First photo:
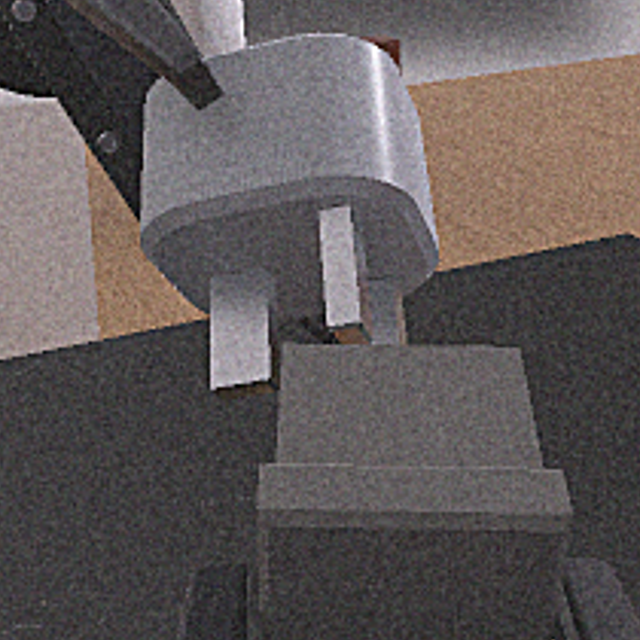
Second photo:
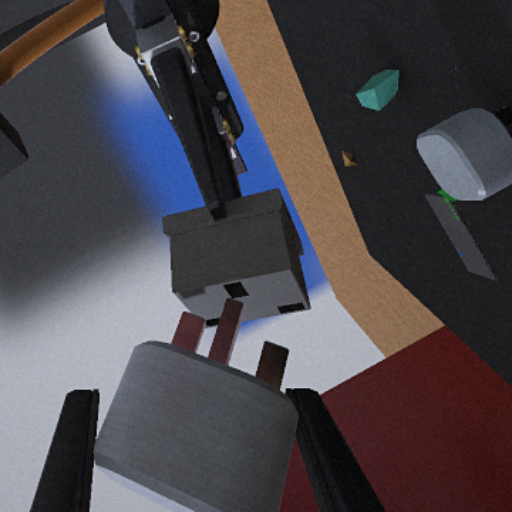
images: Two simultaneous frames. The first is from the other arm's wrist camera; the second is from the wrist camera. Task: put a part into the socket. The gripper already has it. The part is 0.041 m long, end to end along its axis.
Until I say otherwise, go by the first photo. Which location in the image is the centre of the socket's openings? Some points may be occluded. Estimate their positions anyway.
[395, 442]
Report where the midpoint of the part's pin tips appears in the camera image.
[301, 382]
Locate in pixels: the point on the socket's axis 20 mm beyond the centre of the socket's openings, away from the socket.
[387, 321]
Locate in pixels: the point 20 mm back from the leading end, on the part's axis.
[293, 238]
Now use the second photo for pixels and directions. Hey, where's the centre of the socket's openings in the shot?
[243, 301]
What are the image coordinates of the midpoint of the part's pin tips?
[235, 317]
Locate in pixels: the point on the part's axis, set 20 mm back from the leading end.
[209, 400]
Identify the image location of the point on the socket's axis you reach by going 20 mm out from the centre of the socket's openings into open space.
[254, 379]
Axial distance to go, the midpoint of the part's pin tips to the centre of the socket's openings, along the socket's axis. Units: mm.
9 mm
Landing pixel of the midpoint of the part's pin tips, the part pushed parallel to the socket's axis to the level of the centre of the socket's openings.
[231, 284]
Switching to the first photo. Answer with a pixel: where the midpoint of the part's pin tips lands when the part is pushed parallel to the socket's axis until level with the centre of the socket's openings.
[299, 439]
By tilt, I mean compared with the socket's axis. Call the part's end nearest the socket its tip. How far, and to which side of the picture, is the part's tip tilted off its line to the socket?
4° to the right
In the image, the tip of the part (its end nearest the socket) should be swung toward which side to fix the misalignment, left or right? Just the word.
left
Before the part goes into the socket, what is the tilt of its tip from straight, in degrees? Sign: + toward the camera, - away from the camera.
-23°
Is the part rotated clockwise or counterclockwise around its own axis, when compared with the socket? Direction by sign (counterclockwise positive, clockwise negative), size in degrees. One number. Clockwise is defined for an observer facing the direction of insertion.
-17
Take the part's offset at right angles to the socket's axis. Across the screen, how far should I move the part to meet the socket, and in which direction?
11 mm to the right
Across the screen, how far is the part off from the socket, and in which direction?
11 mm to the left
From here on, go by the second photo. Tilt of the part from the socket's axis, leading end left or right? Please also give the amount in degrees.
right, 24 deg
